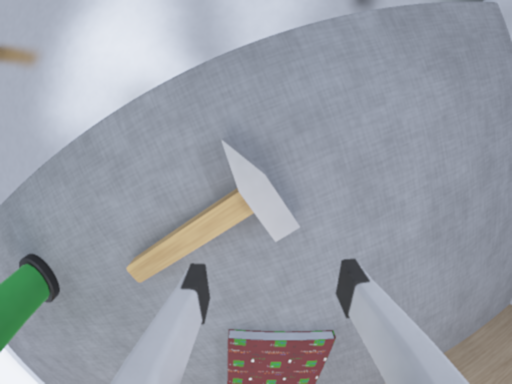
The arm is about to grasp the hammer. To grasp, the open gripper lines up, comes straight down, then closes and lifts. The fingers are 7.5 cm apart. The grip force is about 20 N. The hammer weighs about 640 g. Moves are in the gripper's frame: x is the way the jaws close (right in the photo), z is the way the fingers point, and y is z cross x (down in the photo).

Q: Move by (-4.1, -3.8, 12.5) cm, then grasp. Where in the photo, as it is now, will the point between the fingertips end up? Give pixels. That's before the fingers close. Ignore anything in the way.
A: (223, 171)

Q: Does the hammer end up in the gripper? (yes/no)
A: no

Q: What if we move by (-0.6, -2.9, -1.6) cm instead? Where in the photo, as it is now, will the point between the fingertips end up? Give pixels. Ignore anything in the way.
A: (265, 251)

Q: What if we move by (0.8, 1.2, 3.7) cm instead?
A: (280, 264)

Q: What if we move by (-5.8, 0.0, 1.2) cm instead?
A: (179, 269)
